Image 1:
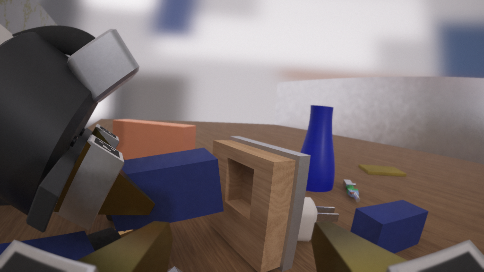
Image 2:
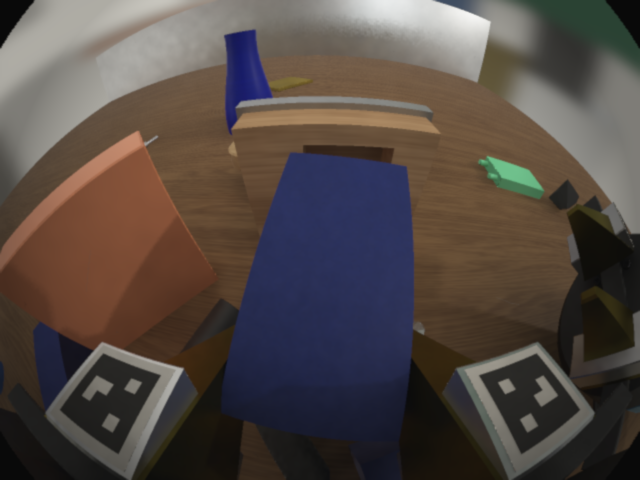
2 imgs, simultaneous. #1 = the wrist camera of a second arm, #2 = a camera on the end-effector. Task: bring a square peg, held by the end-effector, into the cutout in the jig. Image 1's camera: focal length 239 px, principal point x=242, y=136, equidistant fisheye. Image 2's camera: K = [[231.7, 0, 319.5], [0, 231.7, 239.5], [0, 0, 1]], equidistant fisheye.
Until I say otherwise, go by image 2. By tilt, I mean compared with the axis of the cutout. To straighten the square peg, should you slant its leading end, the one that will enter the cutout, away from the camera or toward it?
away

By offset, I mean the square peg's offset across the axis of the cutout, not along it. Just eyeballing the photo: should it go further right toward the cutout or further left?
It should go further right.

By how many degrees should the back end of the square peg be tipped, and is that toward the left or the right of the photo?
10.6°, toward the right.

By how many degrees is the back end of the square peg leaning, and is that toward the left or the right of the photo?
10.6°, toward the left.

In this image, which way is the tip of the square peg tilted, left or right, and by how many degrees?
Right, 10.6 degrees

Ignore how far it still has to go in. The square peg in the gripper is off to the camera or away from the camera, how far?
To the camera, 7.0 mm.

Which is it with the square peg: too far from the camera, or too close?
Too close to the camera, 7.0 mm.

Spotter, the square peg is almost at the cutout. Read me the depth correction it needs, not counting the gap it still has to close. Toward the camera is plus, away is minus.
-7.0 mm
